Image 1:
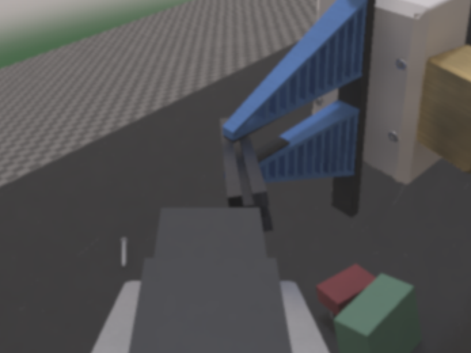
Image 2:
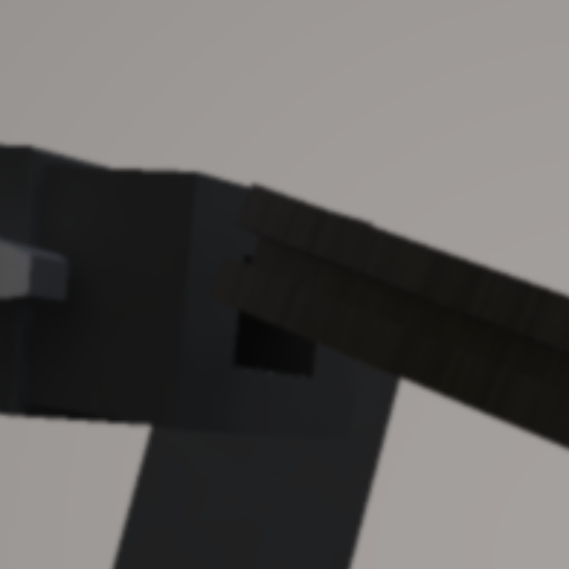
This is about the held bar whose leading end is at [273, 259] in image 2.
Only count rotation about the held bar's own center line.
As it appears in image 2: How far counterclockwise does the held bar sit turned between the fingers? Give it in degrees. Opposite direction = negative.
-7
